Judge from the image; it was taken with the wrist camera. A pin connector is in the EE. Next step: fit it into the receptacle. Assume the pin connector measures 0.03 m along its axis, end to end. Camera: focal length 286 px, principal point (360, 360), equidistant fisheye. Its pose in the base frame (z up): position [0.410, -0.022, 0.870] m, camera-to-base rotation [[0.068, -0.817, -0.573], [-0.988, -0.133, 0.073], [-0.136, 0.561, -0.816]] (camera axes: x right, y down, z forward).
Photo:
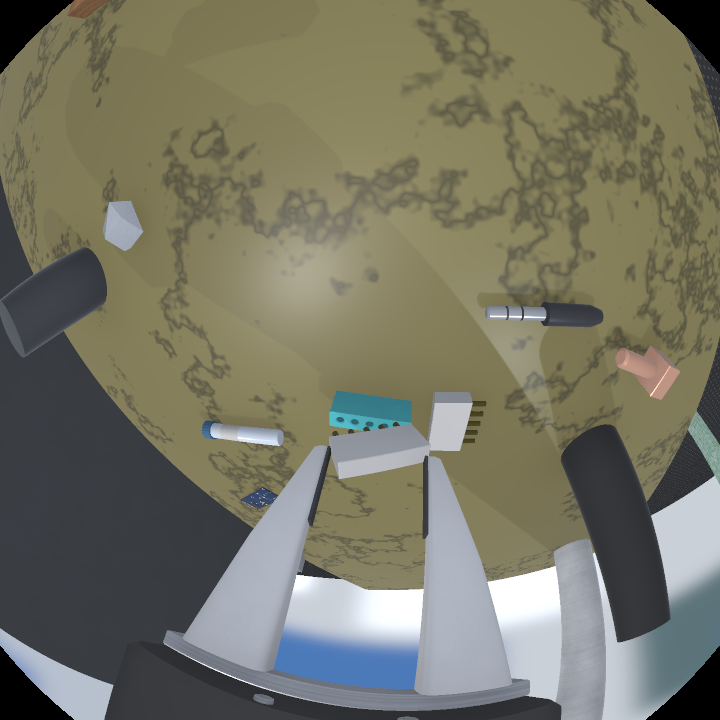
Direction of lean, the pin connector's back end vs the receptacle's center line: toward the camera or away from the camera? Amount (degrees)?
21° toward
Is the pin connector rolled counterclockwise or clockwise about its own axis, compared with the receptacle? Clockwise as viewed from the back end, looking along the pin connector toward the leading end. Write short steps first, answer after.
Across its leading end, its midline runs from (332, 434) to (398, 423)
Matched to the receptacle, that would run from (332, 432) to (397, 425)
So it's rolled about 4° counterclockwise
Final answer: counterclockwise
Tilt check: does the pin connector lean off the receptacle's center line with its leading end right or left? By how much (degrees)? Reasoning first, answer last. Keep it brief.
Leading end at (366, 429)
30 mm back along its center line: (386, 462)
If it were straight, that would be at (357, 478)
The difference has a component of 25.4 px right
At about 2.34 px/mm, that's 25.4 / 2.34 = 10.9 mm
Its back end leans asin(10.9 / 30) = 21° that way, so its leading end points left
Final answer: 21° left
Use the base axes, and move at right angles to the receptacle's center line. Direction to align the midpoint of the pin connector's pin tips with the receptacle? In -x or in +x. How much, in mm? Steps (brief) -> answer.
Move right ≈ 1.4 mm, along [-0.02, -1.00, 0.00]
Move away from the camera ≈ 4.0 mm, along [-1.00, 0.02, 0.00]
x: 1.4 × -0.02 + 4.0 × -1.0 = -4.0 mm
Final answer: 4.0 mm -x
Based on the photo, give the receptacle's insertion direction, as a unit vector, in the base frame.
[0.00, 0.00, -1.00]
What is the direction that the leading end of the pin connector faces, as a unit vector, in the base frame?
[-0.33, 0.37, -0.87]
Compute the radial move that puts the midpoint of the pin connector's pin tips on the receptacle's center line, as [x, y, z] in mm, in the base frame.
[-4.1, -1.4, 0.0]
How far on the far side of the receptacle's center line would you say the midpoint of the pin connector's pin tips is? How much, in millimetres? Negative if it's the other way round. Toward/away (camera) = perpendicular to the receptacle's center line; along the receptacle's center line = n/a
-4.0
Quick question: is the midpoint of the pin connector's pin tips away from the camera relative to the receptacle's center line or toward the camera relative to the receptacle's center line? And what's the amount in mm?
4.0 mm toward
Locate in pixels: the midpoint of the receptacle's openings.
(369, 424)
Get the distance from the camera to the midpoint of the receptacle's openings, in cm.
15.4 cm
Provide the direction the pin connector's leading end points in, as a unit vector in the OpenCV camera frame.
[-0.27, -0.26, 0.93]
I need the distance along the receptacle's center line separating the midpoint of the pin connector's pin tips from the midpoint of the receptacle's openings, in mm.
7.1
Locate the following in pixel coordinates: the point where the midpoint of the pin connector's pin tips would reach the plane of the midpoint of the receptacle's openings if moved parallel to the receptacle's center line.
(367, 419)
